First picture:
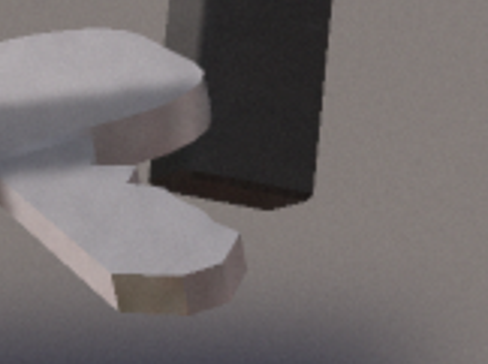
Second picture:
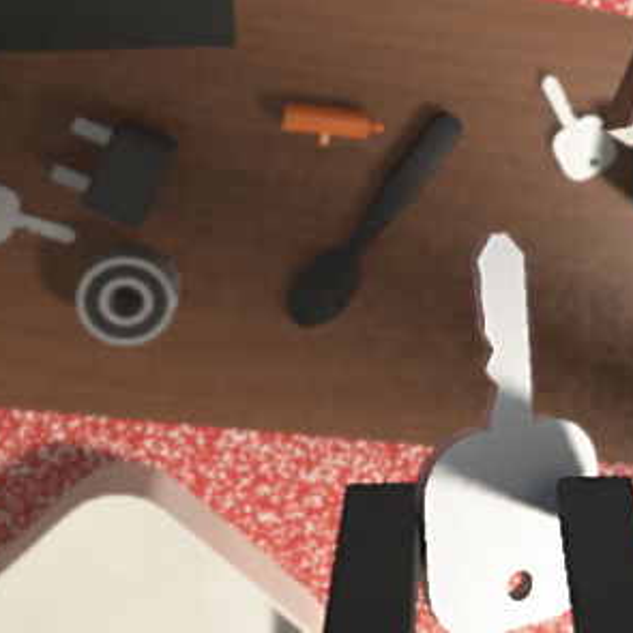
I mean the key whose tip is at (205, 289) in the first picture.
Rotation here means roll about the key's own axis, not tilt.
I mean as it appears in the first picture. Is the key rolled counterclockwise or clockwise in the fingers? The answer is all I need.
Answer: counterclockwise
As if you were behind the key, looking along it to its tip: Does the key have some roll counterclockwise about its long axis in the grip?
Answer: no
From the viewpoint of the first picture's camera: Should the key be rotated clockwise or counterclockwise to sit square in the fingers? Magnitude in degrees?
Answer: clockwise, 27°
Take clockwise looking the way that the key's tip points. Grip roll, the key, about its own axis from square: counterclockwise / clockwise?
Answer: clockwise
